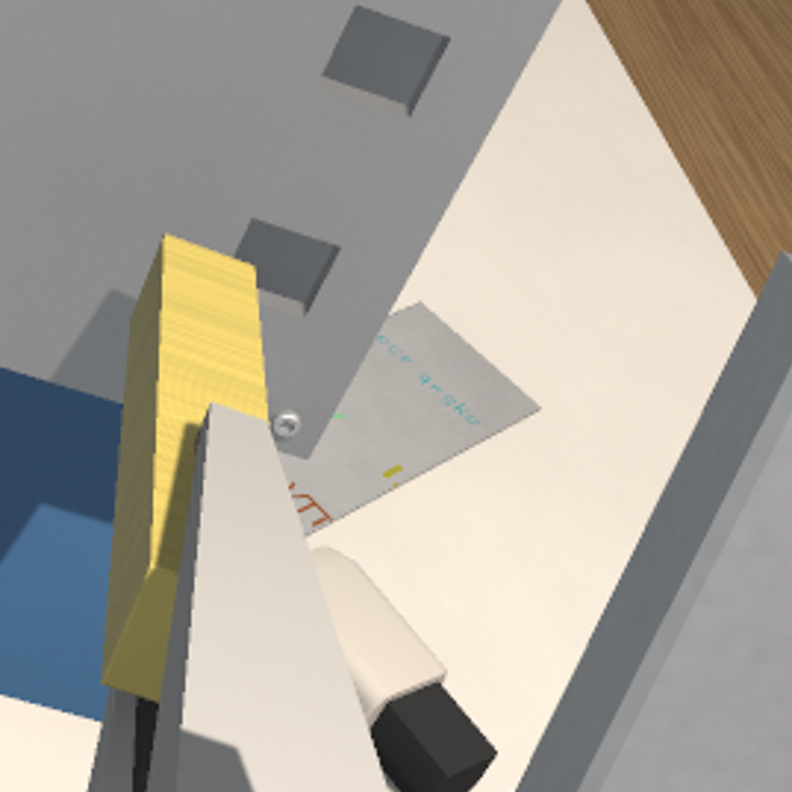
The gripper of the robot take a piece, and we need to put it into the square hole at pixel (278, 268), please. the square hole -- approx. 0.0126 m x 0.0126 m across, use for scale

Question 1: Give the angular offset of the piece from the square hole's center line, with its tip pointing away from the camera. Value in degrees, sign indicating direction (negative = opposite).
18
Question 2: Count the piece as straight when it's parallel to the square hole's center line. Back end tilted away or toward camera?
toward
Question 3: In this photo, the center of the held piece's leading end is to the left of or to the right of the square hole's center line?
left
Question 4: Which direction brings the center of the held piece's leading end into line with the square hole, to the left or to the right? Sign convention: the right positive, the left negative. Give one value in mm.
11
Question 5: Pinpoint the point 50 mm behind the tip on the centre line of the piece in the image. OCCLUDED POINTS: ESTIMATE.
(192, 456)
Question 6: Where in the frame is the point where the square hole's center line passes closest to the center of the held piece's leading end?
(279, 326)
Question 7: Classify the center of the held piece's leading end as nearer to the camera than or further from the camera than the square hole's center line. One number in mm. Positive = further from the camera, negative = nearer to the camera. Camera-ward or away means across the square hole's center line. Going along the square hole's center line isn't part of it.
-5
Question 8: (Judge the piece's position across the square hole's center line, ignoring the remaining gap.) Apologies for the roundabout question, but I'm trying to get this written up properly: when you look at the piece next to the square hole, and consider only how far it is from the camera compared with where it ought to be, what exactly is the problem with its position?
It's too close to the camera
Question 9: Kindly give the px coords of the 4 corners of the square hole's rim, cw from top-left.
(251, 217), (341, 247), (304, 318), (216, 290)
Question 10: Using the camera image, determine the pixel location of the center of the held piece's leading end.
(192, 291)
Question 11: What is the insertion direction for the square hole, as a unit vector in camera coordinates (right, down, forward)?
[0.02, -0.58, 0.82]
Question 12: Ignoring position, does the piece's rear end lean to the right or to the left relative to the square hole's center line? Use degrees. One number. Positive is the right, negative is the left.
1
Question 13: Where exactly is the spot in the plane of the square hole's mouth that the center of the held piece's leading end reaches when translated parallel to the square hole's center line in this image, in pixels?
(194, 234)
